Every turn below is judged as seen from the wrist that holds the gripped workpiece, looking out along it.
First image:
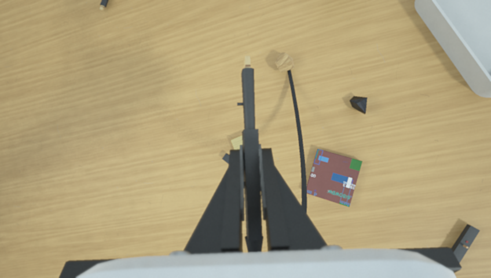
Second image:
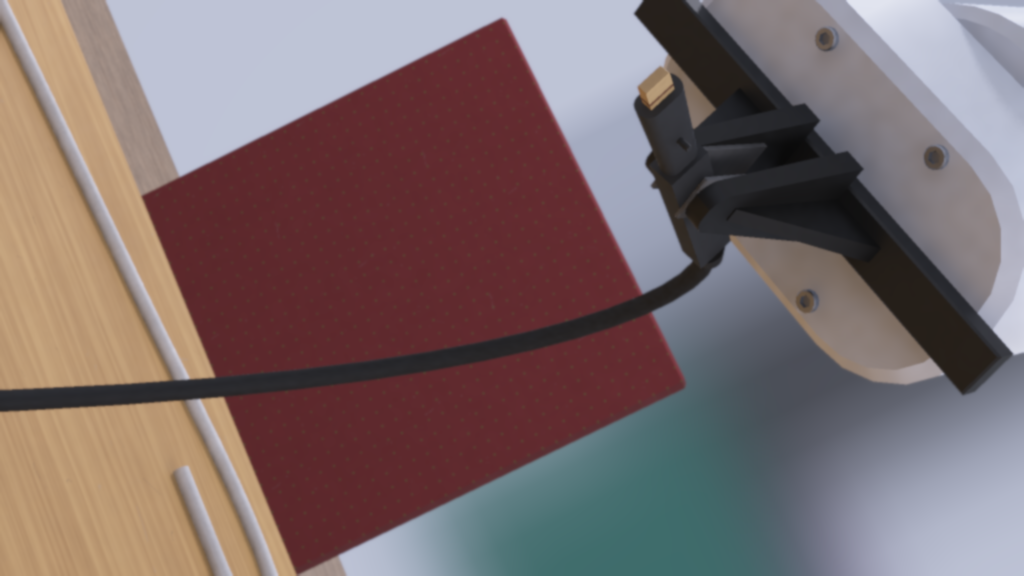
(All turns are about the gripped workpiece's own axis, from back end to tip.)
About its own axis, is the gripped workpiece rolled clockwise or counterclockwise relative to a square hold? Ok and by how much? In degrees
Clockwise, 7 deg

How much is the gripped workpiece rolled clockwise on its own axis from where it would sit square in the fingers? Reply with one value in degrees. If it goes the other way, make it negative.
7
